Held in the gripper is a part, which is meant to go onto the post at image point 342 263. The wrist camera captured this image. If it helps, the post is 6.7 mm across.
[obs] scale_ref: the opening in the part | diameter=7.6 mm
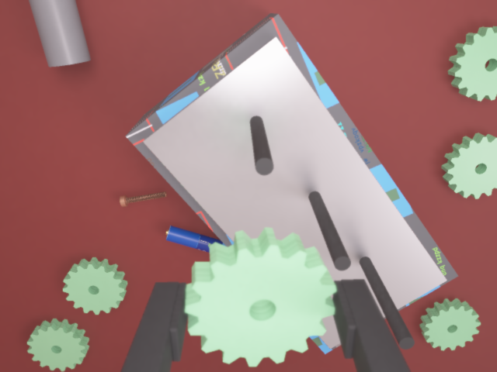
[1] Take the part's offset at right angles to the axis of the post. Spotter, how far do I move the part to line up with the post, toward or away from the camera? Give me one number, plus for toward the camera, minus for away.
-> -24 mm
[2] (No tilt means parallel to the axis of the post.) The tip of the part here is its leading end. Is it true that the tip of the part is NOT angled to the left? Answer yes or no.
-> no
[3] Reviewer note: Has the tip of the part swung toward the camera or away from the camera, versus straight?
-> The tip has swung 4° toward the camera.
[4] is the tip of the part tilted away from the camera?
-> no
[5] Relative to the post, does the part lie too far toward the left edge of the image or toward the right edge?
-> It lies too far toward the left edge.
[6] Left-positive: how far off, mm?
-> 30 mm
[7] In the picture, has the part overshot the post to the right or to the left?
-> It has overshot to the left.
